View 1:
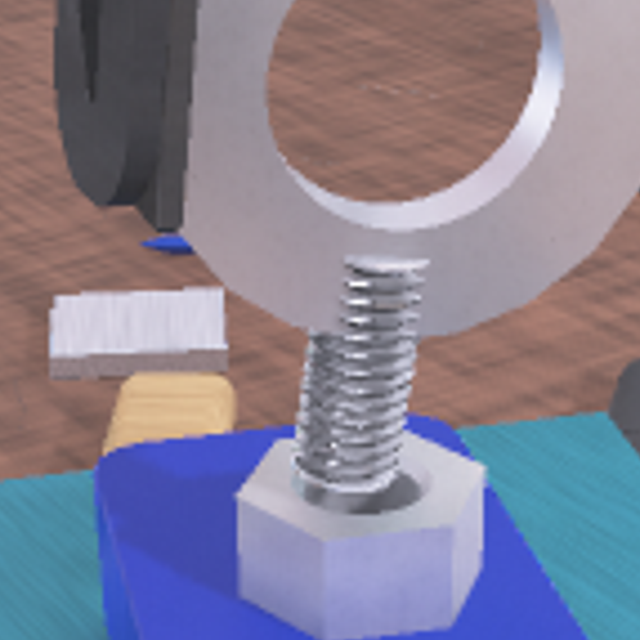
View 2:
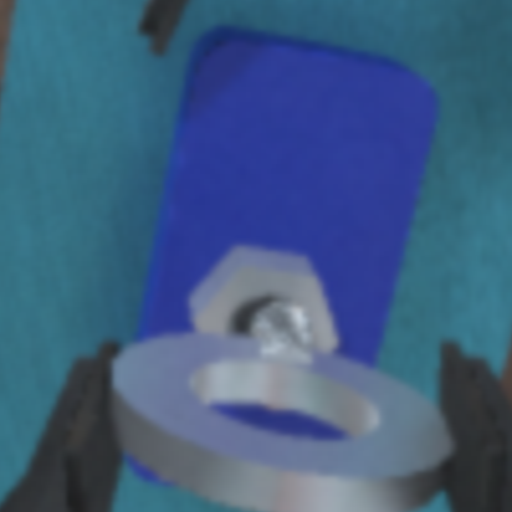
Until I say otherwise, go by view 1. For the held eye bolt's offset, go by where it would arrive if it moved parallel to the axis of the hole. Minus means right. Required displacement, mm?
-1.8 mm

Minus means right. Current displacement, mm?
1.8 mm

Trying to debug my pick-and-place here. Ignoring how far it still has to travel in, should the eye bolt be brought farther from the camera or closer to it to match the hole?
Farther

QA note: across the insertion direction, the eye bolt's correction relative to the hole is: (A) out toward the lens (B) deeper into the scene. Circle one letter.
B

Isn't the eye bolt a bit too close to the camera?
Yes

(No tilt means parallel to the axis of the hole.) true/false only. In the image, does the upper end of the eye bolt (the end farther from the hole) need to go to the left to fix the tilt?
true
